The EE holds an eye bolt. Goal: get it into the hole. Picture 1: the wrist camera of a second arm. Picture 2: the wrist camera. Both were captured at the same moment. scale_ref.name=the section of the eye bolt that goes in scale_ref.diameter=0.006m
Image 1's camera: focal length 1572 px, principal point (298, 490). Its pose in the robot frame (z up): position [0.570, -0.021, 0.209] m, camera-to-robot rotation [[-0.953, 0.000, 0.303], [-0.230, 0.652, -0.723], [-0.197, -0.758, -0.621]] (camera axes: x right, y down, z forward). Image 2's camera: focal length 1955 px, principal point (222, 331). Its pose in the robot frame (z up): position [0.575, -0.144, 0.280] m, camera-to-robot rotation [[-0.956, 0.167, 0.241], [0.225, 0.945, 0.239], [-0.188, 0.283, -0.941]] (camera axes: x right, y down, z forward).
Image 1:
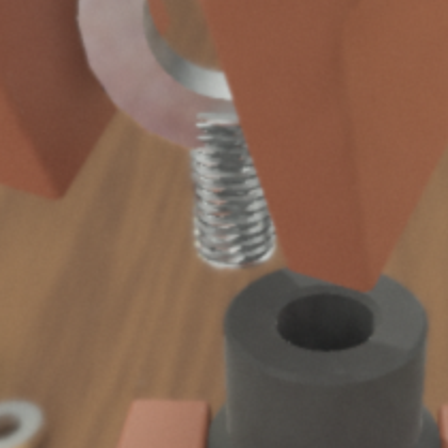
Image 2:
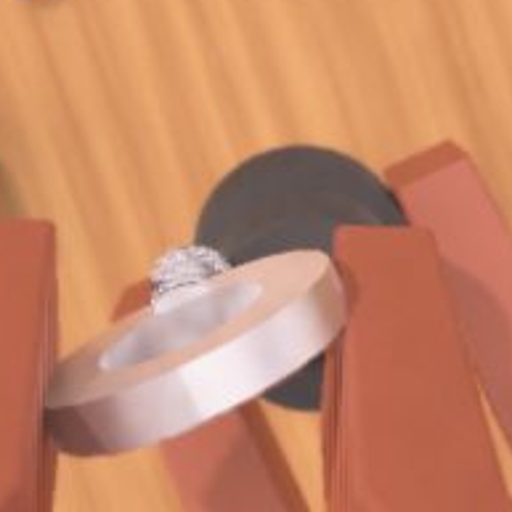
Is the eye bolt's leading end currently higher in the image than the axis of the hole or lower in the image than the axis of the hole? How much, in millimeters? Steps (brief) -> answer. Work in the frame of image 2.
Tip at (193, 284), hole at (315, 315)
Gap along the axis ≈ 1.7 mm
Pushed straight in, it lands at (194, 279)
Its miss has a component of 36.0 px toward the top of the picture
Scale that way ≈ 13.74 px/mm
Offset = 36.0 / 13.74 = 2.6 mm
So: higher, 2.6 mm
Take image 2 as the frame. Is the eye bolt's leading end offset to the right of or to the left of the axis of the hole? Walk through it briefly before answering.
Tip at (193, 284), hole at (315, 315)
Gap along the axis ≈ 1.7 mm
Pushed straight in, it lands at (194, 279)
Its miss has a component of 121.8 px to the left
Scale that way ≈ 14.1 px/mm
Offset = 121.8 / 14.1 = 8.6 mm
So: left
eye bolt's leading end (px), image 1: (235, 249)
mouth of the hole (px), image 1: (325, 317)
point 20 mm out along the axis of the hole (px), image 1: (329, 57)
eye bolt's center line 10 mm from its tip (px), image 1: (231, 127)
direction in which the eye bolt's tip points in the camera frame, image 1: [0.00, 0.74, 0.67]
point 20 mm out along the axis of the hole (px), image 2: (333, 392)
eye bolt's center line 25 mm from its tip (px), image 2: (191, 380)
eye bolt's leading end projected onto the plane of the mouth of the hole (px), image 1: (236, 268)
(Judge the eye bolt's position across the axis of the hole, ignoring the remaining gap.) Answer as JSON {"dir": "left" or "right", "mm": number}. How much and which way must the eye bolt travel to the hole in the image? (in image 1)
{"dir": "right", "mm": 6.5}
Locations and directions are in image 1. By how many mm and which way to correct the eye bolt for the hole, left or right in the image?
6.5 mm right
